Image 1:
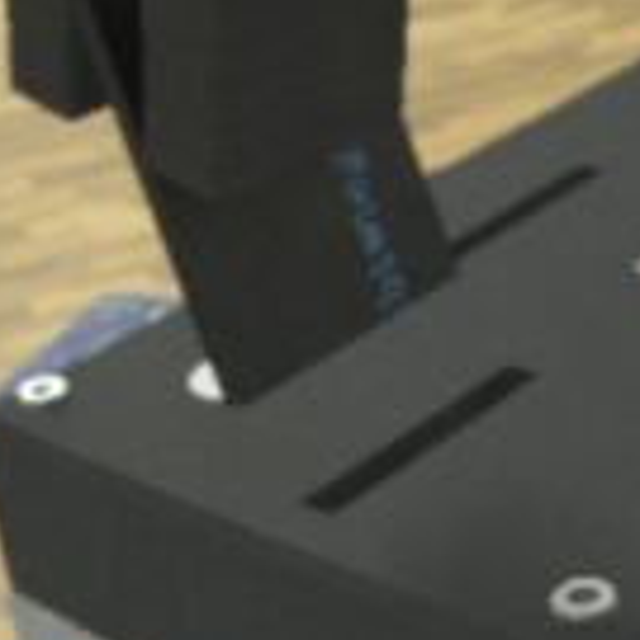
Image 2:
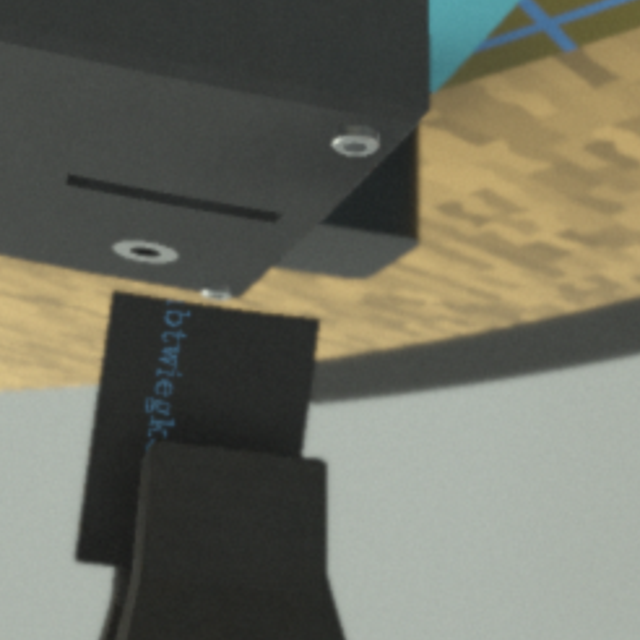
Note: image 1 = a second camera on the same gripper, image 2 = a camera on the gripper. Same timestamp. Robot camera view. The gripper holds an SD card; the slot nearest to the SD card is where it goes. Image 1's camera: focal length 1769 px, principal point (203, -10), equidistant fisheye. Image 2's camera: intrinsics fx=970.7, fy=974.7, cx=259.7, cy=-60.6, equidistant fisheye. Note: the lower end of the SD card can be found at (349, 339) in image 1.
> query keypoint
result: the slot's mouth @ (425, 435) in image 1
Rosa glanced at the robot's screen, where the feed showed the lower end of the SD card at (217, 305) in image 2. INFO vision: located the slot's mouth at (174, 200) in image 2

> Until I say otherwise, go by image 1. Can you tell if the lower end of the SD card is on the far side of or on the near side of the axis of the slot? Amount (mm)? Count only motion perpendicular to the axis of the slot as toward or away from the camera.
4.3 mm to the near side
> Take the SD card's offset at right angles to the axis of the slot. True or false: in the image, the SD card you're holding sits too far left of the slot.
True
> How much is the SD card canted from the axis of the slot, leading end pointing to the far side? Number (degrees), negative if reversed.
-11
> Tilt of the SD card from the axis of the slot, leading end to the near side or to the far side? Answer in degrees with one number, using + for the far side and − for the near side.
-11
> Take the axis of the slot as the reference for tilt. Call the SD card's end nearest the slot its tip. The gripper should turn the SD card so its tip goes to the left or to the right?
So the tip goes to the left.
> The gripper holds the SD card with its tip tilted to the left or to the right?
The tip is tilted to the right.
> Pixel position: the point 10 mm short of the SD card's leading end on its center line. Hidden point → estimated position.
(304, 219)
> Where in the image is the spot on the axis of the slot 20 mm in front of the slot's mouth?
(392, 211)
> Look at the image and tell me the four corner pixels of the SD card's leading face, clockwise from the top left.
(226, 408), (443, 276), (461, 275), (243, 409)
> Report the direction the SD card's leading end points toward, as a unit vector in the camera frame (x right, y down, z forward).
[0.35, 0.94, 0.04]
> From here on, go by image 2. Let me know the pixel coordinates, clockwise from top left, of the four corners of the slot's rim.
(68, 174), (284, 213), (275, 223), (65, 184)
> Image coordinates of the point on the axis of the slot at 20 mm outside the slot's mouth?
(154, 366)
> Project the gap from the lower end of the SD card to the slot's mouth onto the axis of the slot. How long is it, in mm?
11.8 mm
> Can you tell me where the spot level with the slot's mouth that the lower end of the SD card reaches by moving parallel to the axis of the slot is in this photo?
(227, 209)
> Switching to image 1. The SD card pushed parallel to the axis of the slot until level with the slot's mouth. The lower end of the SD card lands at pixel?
(371, 471)
